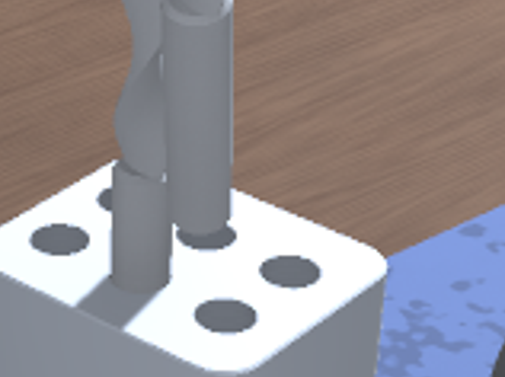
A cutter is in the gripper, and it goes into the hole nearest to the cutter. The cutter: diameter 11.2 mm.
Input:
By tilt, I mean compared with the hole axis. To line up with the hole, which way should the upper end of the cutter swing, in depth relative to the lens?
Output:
Away from the lens
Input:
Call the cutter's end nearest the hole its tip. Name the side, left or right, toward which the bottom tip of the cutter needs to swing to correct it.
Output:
left
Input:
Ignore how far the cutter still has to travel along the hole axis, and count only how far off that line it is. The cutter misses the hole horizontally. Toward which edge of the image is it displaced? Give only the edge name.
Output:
left
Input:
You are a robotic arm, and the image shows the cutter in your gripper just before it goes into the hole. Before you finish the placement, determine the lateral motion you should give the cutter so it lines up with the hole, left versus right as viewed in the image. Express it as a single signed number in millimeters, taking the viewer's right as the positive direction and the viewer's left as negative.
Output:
+5.4 mm
